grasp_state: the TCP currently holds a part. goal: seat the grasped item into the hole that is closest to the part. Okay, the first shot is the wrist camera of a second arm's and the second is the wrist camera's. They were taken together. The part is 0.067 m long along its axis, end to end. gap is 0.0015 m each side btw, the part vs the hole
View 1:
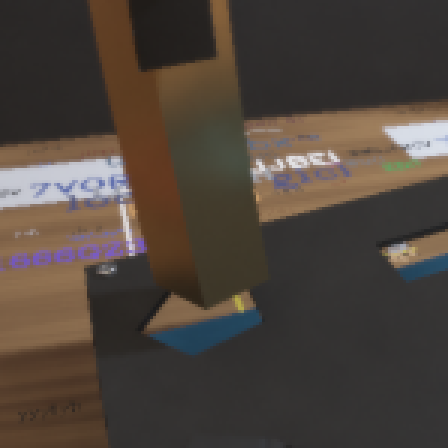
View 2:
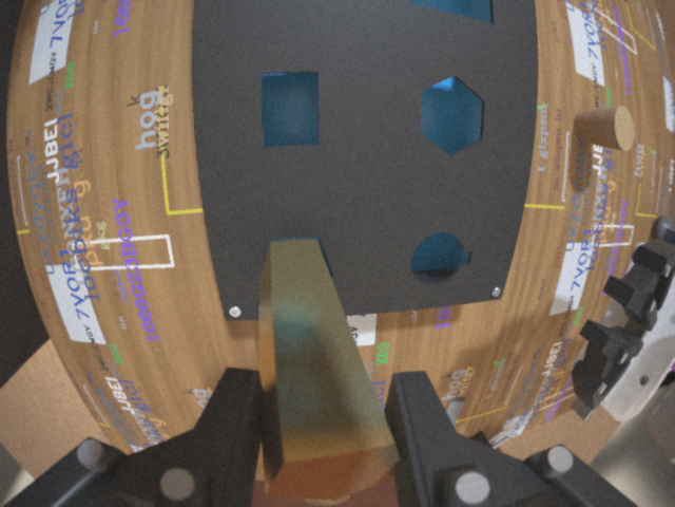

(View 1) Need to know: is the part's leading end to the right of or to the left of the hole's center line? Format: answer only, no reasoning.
right

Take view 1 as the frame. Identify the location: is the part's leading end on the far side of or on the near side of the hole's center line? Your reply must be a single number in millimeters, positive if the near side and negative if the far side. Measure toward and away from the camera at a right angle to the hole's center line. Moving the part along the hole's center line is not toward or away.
-0.6

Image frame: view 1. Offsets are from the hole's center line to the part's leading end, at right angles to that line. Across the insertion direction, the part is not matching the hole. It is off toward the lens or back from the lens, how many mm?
Back from the lens, 0.6 mm.

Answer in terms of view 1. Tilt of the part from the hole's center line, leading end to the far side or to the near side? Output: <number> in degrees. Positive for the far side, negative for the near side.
+6

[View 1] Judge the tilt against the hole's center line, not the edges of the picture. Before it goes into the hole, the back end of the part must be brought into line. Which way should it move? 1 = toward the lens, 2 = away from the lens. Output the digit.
2
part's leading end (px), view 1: (214, 269)
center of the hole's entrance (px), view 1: (201, 313)
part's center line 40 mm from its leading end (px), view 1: (177, 91)
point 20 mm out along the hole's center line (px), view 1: (182, 230)
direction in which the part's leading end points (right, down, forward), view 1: [0.04, 0.88, 0.48]
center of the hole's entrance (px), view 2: (296, 267)
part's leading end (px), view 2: (294, 268)
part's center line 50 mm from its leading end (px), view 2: (318, 396)
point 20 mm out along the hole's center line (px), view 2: (296, 298)
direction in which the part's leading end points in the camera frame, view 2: [-0.21, -0.43, 0.88]
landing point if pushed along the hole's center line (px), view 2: (295, 256)
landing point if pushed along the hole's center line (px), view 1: (222, 306)

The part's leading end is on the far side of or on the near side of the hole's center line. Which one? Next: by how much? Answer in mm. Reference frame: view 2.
near side, 4.5 mm

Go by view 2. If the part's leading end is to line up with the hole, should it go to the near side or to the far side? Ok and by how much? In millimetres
far side, 4.5 mm

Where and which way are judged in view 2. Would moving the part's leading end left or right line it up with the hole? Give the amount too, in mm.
right, 0.7 mm

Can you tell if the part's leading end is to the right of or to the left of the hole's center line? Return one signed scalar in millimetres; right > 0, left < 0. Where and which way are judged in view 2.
-0.7
